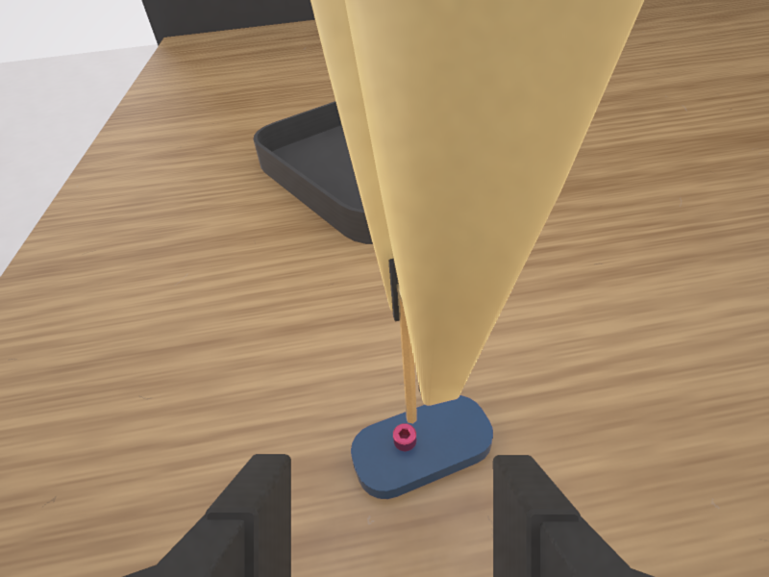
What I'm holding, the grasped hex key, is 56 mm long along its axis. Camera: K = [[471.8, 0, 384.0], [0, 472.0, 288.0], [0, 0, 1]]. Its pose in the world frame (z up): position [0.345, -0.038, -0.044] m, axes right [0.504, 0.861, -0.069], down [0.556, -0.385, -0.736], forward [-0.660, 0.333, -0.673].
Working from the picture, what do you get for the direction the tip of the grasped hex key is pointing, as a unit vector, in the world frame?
[0.00, 0.00, -1.00]
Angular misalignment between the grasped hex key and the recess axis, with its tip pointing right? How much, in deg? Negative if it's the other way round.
0
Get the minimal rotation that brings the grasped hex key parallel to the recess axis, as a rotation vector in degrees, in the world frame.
[0, 0, 0]
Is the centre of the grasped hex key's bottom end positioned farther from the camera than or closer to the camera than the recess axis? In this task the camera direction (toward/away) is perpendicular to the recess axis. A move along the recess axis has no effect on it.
closer
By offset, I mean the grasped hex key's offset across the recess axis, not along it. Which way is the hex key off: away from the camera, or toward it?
toward
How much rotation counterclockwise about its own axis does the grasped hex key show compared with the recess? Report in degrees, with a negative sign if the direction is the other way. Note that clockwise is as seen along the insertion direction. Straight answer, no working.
-8
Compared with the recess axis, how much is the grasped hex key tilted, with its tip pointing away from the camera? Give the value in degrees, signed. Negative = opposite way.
0
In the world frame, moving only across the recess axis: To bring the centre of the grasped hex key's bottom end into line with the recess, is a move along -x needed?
yes
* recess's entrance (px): (404, 433)
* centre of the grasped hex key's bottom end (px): (411, 419)
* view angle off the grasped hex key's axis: 32°
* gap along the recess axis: 21.5 mm
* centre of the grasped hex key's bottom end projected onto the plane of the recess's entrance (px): (413, 454)
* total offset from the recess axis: 8.5 mm
